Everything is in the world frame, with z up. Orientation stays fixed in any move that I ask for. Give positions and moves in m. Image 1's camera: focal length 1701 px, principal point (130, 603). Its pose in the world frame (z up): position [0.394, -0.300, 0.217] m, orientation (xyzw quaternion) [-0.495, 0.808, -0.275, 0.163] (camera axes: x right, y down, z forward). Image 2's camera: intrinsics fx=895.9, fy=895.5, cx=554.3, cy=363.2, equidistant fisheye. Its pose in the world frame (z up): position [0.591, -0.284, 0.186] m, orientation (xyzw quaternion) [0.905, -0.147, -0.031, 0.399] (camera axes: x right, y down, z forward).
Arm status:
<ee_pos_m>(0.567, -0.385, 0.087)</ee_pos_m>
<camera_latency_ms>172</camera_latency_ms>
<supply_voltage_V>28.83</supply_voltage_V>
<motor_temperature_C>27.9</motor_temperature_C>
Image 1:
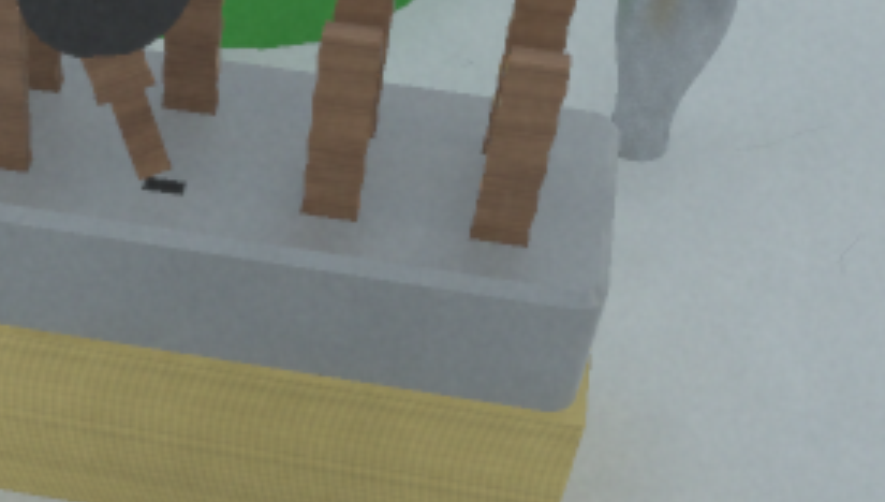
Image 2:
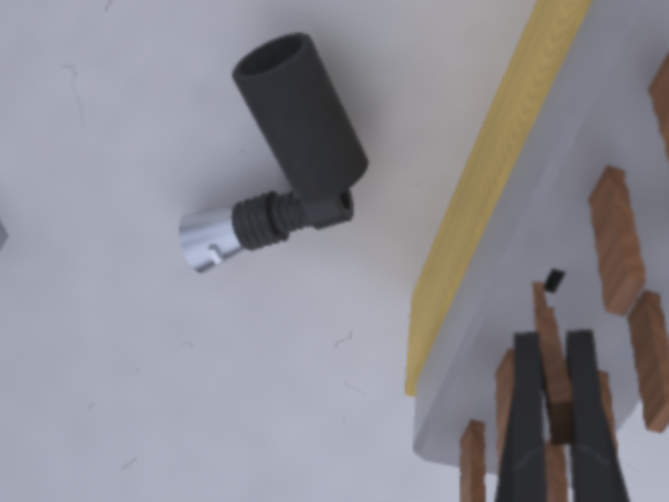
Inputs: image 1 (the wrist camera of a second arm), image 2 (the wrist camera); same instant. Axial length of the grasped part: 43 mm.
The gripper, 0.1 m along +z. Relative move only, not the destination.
(0.000, 0.000, 0.100)
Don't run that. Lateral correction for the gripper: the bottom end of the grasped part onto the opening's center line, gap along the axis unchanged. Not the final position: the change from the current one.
(0.002, -0.003, 0.000)
